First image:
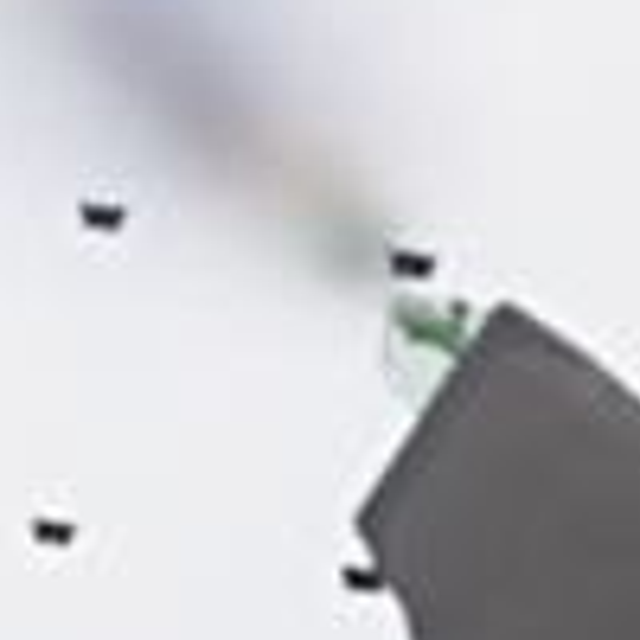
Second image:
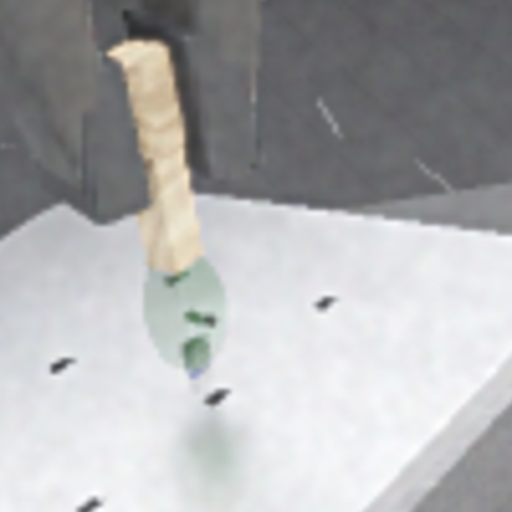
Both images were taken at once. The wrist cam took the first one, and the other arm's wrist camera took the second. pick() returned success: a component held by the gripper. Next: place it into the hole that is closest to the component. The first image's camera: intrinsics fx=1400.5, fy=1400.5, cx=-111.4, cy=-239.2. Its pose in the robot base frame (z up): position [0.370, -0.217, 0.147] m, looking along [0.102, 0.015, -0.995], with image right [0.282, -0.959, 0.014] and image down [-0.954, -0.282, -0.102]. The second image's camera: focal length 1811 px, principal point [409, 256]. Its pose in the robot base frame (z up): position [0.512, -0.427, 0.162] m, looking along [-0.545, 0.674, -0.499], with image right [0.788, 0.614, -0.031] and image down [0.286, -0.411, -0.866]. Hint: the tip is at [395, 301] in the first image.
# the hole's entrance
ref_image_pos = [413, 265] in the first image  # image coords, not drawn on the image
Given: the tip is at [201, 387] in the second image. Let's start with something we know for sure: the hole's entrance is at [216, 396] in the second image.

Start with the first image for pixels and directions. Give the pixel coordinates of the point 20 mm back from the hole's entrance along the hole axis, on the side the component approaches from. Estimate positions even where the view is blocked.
[507, 360]
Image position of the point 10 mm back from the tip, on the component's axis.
[440, 345]
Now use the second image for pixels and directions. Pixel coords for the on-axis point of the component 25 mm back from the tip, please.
[170, 237]
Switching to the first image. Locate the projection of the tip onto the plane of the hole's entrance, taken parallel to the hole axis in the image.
[395, 300]
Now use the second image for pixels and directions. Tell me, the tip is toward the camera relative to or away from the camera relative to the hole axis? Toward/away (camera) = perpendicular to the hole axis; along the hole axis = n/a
Away
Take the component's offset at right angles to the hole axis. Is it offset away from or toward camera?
Away
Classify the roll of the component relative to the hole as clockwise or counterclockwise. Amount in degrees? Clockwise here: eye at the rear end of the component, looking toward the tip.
Hard to tell from this view: probably between 13 degrees clockwise and 19 degrees counterclockwise. A closer look or another angle would help.
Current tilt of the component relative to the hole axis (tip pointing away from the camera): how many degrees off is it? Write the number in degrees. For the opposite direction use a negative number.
+2
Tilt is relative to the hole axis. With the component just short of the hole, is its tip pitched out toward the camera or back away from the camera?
Back away from the camera
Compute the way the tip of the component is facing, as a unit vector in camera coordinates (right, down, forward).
[0.12, 0.87, 0.47]
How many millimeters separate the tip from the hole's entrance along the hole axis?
0.2 mm
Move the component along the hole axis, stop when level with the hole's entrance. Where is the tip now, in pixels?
[202, 388]
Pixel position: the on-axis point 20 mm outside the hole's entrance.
[191, 275]
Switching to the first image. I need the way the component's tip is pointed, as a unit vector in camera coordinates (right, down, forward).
[-0.02, 0.01, 1.00]
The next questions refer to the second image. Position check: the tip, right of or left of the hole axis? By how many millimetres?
Left, 1.8 mm
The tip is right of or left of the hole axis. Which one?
Left
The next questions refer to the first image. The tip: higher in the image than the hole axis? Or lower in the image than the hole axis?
Lower
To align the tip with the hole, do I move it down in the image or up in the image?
Up
